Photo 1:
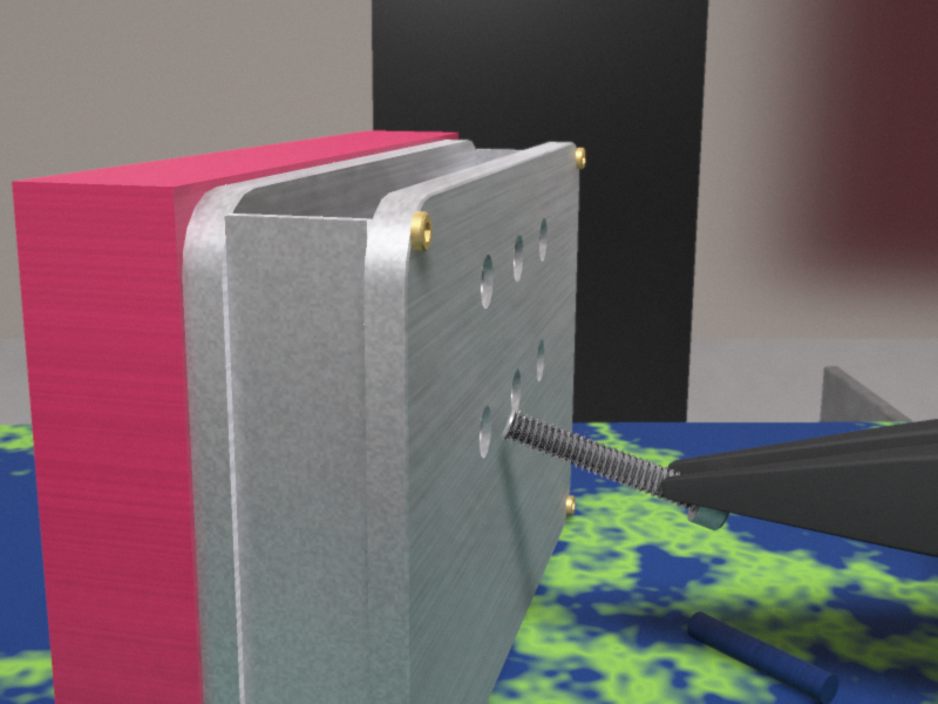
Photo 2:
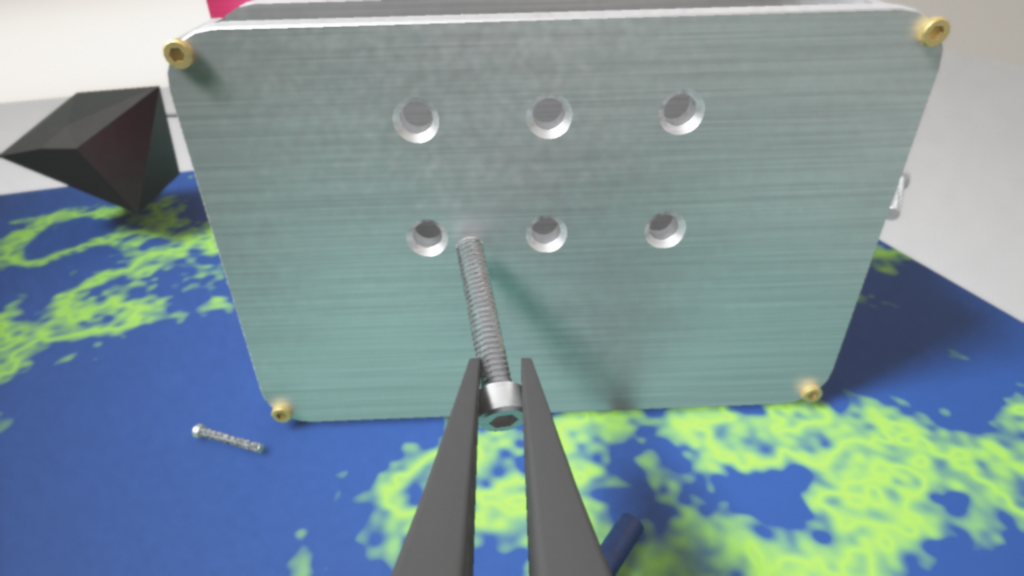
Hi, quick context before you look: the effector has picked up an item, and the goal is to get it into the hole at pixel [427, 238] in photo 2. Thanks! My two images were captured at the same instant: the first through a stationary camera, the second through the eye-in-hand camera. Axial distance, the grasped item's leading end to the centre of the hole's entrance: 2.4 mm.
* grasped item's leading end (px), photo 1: (507, 423)
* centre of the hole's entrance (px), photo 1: (485, 431)
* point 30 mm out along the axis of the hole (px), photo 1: (617, 442)
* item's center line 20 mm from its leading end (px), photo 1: (586, 453)
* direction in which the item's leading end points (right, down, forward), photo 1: [-0.93, -0.36, 0.00]
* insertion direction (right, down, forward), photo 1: [-0.97, -0.06, 0.23]
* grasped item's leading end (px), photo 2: (469, 245)
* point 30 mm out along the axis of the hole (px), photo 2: (419, 295)
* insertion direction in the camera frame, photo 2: [-0.03, -0.55, 0.84]
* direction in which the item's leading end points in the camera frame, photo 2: [-0.17, -0.79, 0.59]
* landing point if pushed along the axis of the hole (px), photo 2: (469, 241)
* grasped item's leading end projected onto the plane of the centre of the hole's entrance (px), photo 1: (497, 422)
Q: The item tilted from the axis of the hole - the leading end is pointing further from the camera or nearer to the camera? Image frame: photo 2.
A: nearer
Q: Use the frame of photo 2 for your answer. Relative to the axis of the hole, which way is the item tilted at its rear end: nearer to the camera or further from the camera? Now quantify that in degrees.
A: 18.8° further
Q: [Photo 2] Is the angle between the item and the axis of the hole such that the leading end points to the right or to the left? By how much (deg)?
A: 10.3° left
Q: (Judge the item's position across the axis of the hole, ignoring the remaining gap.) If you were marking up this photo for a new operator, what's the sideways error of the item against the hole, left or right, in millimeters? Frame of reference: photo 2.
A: Right, 12.2 mm
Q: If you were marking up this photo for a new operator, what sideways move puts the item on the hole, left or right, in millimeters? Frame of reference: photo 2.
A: Left, 12.2 mm
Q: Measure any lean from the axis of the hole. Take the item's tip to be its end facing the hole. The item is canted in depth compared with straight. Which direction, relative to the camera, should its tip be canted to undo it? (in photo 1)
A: Away from the camera
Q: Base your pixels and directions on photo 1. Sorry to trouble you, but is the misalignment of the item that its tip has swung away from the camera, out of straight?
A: No
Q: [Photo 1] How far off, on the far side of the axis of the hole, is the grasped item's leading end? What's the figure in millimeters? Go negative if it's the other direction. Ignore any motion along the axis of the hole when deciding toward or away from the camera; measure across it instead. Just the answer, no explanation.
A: 12.0
